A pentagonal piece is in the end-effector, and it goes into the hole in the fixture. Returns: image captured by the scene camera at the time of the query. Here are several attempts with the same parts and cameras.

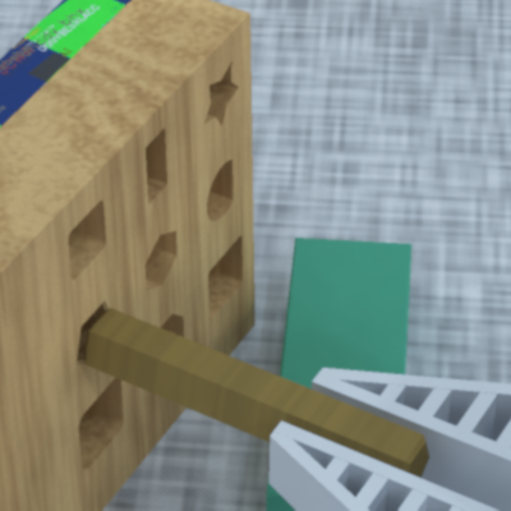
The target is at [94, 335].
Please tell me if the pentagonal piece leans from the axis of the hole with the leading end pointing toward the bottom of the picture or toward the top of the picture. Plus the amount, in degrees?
0 degrees
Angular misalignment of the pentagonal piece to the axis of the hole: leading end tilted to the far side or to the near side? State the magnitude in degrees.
0 degrees
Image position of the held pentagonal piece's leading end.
[98, 336]
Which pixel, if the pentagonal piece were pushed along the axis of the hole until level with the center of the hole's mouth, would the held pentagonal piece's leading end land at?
[94, 335]
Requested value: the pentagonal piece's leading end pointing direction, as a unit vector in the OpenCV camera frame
[-0.83, -0.31, 0.47]

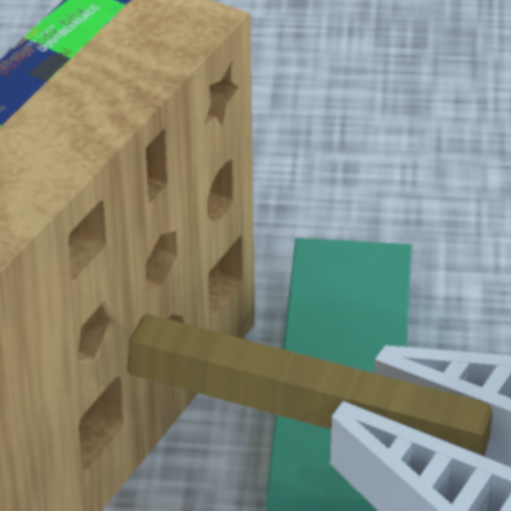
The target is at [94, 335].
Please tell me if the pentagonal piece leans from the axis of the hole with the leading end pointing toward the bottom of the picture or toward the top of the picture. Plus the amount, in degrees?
Down, 7 degrees
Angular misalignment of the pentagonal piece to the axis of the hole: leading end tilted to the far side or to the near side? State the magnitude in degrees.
Near side, 7 degrees
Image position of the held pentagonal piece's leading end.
[136, 344]
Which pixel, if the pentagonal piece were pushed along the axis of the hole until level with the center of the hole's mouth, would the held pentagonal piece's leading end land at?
[93, 326]
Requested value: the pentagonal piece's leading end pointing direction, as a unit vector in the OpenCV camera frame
[-0.91, -0.22, 0.35]

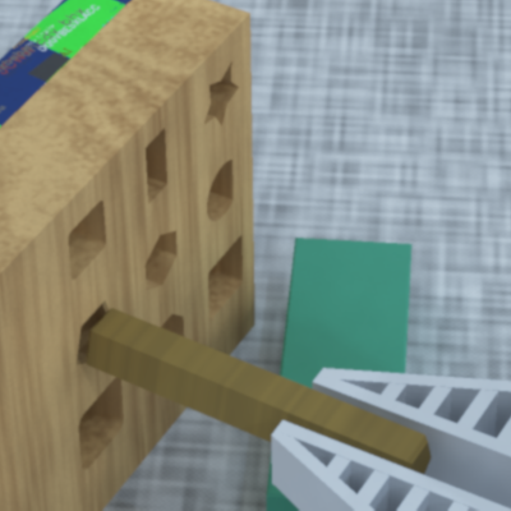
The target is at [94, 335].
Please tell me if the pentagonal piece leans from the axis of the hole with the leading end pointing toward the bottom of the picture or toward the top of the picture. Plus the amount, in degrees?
0 degrees
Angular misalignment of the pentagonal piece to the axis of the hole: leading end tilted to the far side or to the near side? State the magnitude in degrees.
0 degrees
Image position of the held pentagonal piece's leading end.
[99, 337]
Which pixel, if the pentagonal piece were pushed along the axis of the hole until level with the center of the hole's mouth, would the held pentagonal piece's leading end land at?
[94, 335]
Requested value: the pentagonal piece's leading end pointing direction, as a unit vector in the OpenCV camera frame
[-0.83, -0.31, 0.47]

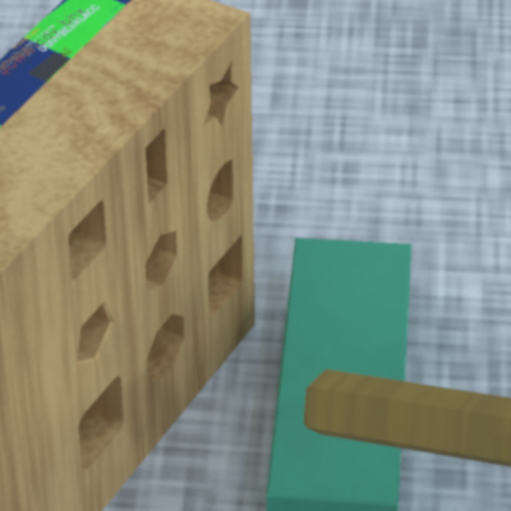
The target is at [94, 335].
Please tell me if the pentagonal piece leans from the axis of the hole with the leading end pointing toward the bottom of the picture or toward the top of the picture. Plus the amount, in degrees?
Down, 12 degrees
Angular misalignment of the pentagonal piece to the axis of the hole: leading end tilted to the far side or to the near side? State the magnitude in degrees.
Far side, 5 degrees
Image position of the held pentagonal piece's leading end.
[314, 402]
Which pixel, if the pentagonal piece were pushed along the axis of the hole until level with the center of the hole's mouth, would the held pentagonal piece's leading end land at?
[87, 309]
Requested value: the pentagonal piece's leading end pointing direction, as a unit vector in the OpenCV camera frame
[-0.85, -0.09, 0.52]

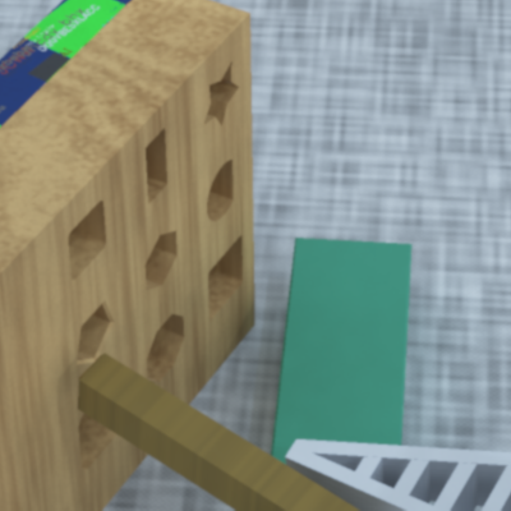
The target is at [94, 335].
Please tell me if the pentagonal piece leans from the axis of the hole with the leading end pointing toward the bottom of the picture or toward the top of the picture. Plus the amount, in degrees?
Up, 8 degrees
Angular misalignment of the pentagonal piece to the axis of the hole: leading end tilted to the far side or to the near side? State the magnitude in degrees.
Far side, 6 degrees
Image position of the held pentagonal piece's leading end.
[93, 379]
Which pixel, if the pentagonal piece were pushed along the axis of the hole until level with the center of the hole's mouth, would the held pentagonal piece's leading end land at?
[67, 368]
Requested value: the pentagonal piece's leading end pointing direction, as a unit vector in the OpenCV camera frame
[-0.72, -0.40, 0.56]

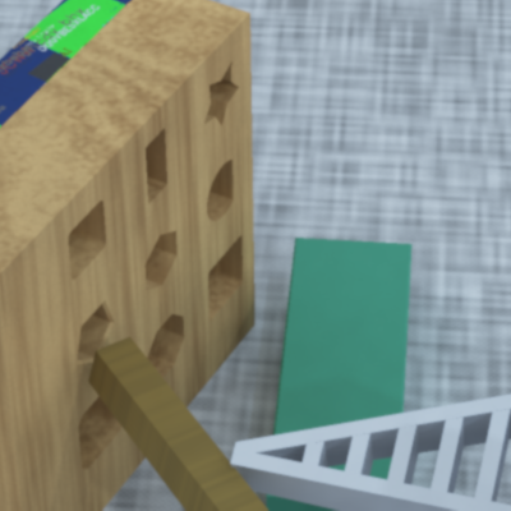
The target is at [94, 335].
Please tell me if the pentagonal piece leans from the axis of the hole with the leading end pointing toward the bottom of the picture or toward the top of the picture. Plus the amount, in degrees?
Up, 21 degrees
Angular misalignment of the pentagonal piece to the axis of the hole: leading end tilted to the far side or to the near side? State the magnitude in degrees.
Far side, 23 degrees
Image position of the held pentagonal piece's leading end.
[113, 360]
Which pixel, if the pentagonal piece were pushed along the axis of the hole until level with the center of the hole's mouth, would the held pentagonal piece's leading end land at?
[94, 352]
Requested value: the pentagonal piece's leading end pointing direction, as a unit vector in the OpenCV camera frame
[-0.43, -0.51, 0.75]

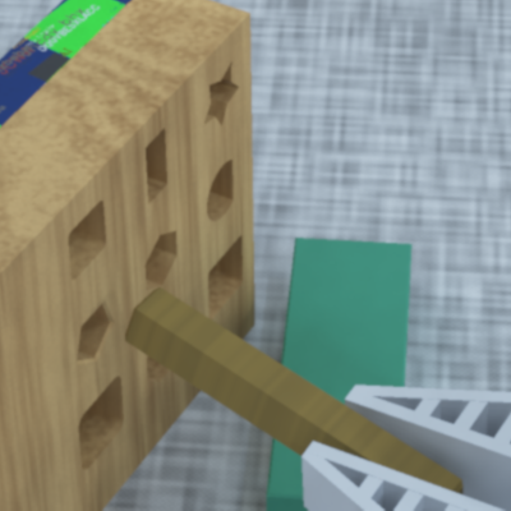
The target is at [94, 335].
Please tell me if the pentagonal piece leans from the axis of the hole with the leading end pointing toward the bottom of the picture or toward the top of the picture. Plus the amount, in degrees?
Up, 10 degrees
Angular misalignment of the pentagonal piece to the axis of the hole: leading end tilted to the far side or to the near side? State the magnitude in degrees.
Near side, 4 degrees
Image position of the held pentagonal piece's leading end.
[142, 313]
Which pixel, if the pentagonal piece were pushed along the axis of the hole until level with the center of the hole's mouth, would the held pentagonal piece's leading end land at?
[92, 293]
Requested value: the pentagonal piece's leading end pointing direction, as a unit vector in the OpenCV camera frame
[-0.77, -0.48, 0.42]

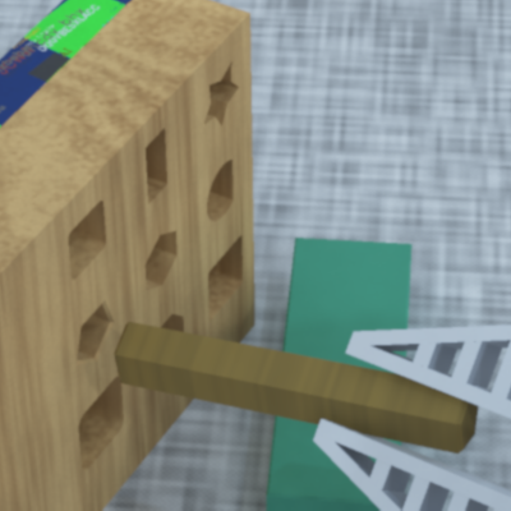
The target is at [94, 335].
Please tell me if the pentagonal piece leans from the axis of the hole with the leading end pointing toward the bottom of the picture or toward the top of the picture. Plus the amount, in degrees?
Down, 10 degrees
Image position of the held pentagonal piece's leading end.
[125, 350]
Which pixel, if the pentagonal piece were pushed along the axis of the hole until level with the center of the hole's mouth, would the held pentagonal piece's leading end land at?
[91, 336]
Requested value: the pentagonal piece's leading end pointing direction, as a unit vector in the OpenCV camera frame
[-0.88, -0.14, 0.45]
